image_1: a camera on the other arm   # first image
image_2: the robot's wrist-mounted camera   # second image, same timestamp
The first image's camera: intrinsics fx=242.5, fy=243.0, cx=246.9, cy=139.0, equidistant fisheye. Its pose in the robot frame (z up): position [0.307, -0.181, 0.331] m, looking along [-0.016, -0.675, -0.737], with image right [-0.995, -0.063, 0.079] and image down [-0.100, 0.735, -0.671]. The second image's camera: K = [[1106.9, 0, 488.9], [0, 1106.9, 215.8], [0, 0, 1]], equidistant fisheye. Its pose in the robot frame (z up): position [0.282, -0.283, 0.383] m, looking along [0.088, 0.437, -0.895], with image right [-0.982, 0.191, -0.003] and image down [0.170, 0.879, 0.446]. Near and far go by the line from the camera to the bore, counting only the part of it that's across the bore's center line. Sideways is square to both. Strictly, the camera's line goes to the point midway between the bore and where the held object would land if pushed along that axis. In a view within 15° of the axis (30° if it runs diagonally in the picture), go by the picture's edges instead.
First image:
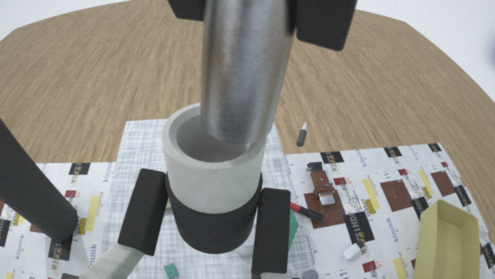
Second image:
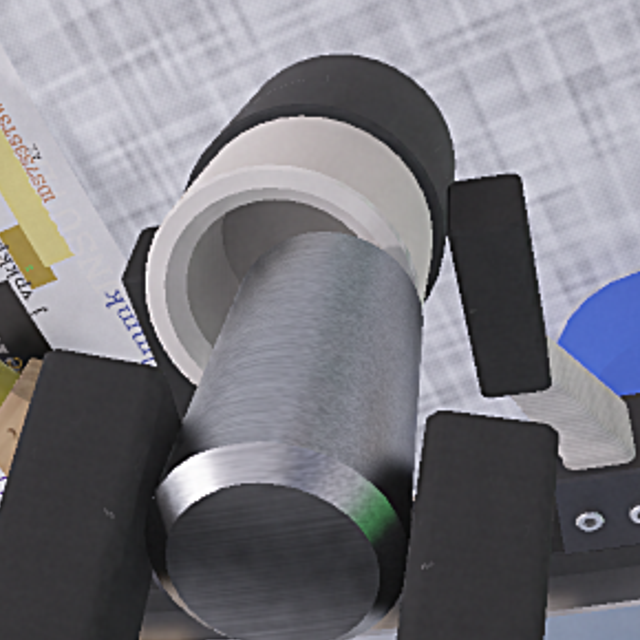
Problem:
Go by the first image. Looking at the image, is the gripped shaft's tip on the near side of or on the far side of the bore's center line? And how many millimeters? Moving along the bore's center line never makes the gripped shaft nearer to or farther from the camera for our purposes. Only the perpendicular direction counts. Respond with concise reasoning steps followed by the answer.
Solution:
The first image: tip at (235, 124), bore at (214, 129)
The second image: tip at (330, 311), bore at (279, 301)
Let g be the gap along the axis, d the offset away from the first image's camera, and s the offset to the right in the first image
s ≈ 6.0 mm
In the first image it looks 1.5 mm out along the axis: 0.77 g + 0.63 d - 0.04 s = 1.5
In the second image it looks -1.3 mm out along the axis: 0.45 g - 0.65 d - 0.61 s = -1.3
Solving: g = 3.3 mm, d = -1.3 mm
Answer: Near side, 1.3 mm

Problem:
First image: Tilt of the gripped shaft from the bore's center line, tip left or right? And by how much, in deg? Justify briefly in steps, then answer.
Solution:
Tip at (235, 124)
30 mm back along its center line: (251, 13)
If it were straight, that would be at (246, 12)
The difference has a component of 4.8 px right
At about 4.8 px/mm, that's 4.8 / 4.8 = 1.0 mm
Its back end leans asin(1.0 / 30) = 2° that way, so its tip points left
Answer: Left, 2°

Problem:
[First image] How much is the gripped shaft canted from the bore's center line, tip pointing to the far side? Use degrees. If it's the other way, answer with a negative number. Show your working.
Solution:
If it were straight, the gripped shaft would be seen about 52° from end-on
It's seen about 51° from end-on
Its back end leans 52 - 51 = 1° to the near side, so its tip points to the far side
Answer: 1
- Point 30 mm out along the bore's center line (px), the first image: (217, 23)
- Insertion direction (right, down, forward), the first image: [-0.10, 0.75, 0.66]
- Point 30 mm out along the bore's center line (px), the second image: (213, 449)
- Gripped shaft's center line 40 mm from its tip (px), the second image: (275, 552)
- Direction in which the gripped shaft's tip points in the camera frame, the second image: [-0.03, -0.36, 0.93]
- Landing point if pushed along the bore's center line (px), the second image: (335, 298)
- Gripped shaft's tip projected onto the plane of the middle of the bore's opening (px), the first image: (235, 133)
